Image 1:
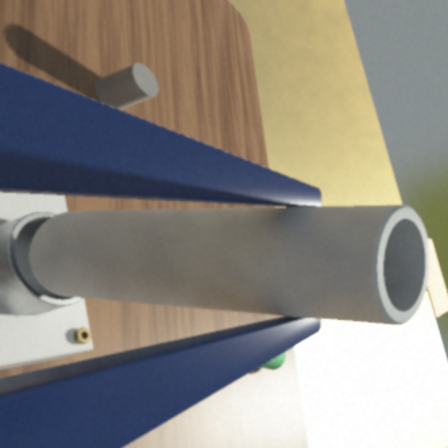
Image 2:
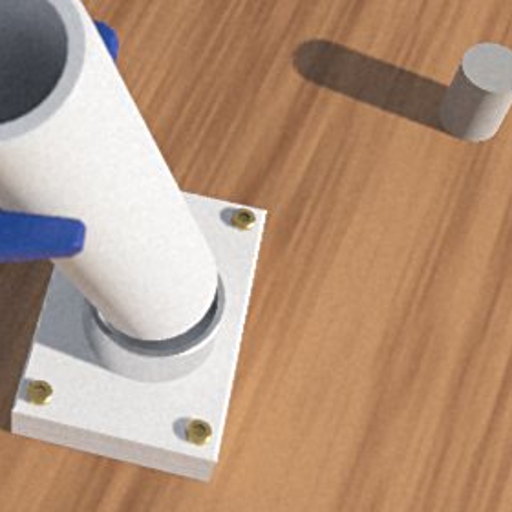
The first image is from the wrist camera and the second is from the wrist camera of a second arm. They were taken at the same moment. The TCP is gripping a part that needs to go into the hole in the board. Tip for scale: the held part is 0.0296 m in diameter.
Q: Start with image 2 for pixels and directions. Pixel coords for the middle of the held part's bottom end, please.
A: [154, 278]
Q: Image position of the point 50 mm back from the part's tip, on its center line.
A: [109, 215]
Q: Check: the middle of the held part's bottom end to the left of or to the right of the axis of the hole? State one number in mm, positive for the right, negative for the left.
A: -1.0
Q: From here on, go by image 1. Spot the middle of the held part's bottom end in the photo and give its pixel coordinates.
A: [76, 253]
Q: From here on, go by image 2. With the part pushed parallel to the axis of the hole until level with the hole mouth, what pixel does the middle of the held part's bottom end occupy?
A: [150, 297]
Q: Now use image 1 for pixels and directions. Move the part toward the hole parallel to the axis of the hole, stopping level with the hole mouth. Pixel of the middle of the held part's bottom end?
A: [55, 261]
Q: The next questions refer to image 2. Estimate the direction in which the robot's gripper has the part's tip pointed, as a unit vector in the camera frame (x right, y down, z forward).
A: [0.25, 0.30, 0.92]
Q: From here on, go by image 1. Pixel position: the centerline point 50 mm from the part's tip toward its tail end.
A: [178, 257]
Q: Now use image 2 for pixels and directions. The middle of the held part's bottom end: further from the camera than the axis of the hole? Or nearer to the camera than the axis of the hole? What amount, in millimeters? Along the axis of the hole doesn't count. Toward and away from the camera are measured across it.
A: Nearer, 1.1 mm
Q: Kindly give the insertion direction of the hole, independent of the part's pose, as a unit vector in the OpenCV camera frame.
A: [-0.03, 0.53, 0.85]
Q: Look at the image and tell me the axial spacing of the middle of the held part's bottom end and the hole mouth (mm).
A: 9.0 mm
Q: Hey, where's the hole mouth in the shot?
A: [155, 294]
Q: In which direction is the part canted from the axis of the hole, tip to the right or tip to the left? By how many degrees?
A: Right, 13.1°
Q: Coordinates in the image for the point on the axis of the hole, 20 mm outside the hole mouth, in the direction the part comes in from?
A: [164, 252]
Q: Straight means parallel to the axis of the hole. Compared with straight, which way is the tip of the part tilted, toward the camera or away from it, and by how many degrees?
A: Away from the camera, 17.4°
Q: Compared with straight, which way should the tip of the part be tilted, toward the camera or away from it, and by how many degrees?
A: Toward the camera, 17.4°
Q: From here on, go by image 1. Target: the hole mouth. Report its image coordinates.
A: [56, 257]
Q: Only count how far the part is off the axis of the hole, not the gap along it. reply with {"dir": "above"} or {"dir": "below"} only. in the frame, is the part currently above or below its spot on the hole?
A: {"dir": "below"}
